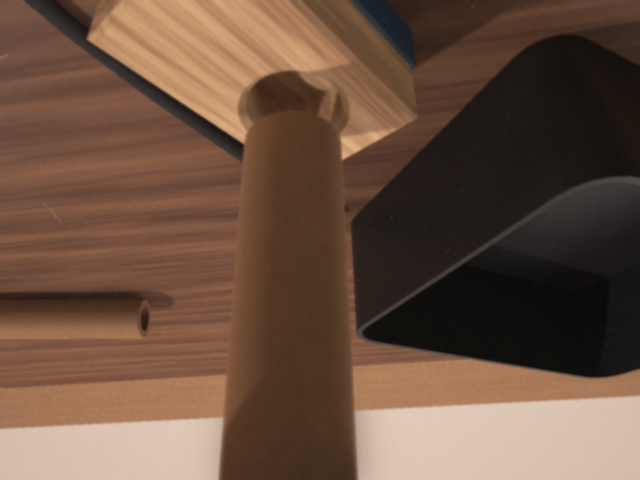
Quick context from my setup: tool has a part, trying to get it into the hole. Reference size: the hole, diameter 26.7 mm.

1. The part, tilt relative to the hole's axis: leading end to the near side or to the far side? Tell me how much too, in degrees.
Far side, 0.2°
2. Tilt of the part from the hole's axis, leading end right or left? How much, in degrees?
Left, 0.1°
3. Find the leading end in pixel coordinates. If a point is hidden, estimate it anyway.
x=293, y=145
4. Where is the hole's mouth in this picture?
x=293, y=113
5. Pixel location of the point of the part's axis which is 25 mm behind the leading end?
x=292, y=225
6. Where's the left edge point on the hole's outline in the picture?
x=245, y=112
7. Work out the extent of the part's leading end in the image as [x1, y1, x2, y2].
[244, 110, 341, 175]
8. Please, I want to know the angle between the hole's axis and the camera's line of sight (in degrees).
45.6°
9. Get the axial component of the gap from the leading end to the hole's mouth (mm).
11.6 mm
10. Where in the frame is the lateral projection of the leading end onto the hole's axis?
x=293, y=146
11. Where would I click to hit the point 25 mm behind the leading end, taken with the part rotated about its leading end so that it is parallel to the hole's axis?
x=291, y=225
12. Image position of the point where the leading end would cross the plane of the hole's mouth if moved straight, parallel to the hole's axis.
x=293, y=113
